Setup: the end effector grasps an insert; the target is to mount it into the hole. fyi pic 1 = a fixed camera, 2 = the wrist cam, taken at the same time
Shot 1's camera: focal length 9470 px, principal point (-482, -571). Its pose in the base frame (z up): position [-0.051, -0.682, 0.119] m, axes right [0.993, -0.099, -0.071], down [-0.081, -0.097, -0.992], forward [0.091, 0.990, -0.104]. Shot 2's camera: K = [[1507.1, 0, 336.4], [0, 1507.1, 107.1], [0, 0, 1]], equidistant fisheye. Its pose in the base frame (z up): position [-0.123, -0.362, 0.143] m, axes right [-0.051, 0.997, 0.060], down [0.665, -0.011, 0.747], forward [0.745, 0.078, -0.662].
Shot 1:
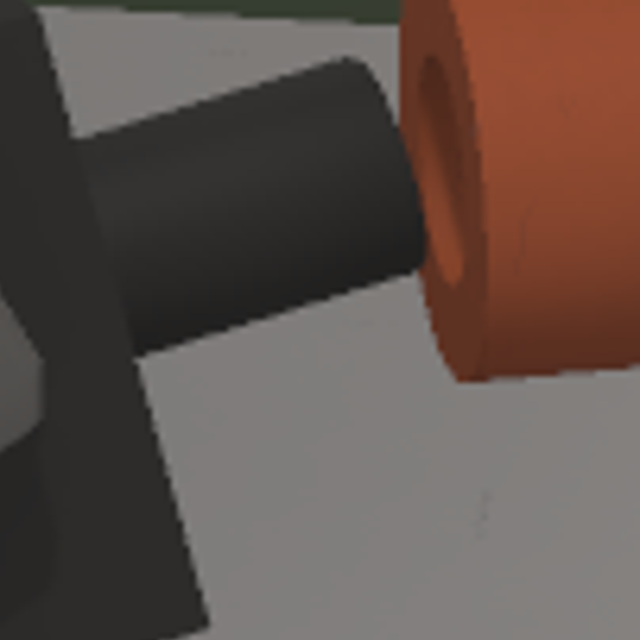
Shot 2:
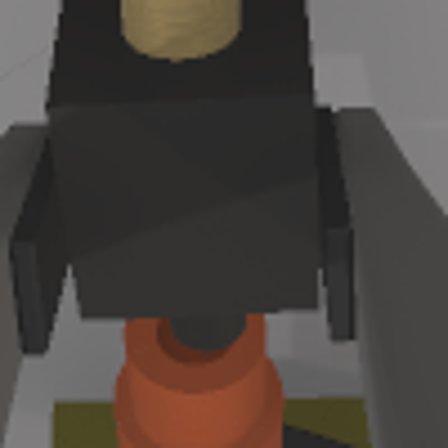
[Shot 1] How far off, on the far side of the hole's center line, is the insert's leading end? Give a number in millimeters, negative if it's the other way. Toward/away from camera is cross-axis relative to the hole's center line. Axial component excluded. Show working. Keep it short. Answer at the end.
Shot 1: tip at (389, 161), hole at (441, 169)
Shot 2: tip at (208, 324), hole at (195, 332)
Let g be the gap along the axis, d the offset away from shot 1's camera, and s the offset downward in shot 1
s ≈ -0.4 mm
In shot 1 it looks 1.8 mm out along the axis: 0.98 g + 0.18 d = 1.8
In shot 2 it looks 1.4 mm across the axis (right is positive): 0.99 d - 0.16 s = 1.4
Solving: g = 1.6 mm, d = 1.3 mm
Final answer: 1.3
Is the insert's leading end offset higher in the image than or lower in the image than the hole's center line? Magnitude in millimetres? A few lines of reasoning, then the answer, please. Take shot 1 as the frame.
Tip at (389, 161), hole at (441, 169)
Gap along the axis ≈ 1.5 mm
Pushed straight in, it lands at (433, 158)
Its miss has a component of 12.0 px toward the top of the picture
Scale that way ≈ 28.85 px/mm
Offset = 12.0 / 28.85 = 0.4 mm
Final answer: 0.4 mm higher
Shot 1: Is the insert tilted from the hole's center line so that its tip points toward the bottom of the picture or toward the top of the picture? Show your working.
Tip at (389, 161)
10 mm back along its center line: (116, 246)
If it were straight, that would be at (103, 187)
The difference has a component of 59.8 px toward the bottom of the picture
At about 28.9 px/mm, that's 59.8 / 28.9 = 2.1 mm
Its tail end leans asin(2.1 / 10) = 12° that way, so its tip points toward the top of the picture
Final answer: up
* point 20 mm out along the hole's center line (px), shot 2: (190, 214)
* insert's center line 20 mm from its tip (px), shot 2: (194, 174)
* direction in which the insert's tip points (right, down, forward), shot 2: [0.01, 0.80, 0.60]
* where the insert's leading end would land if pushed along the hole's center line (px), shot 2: (209, 333)
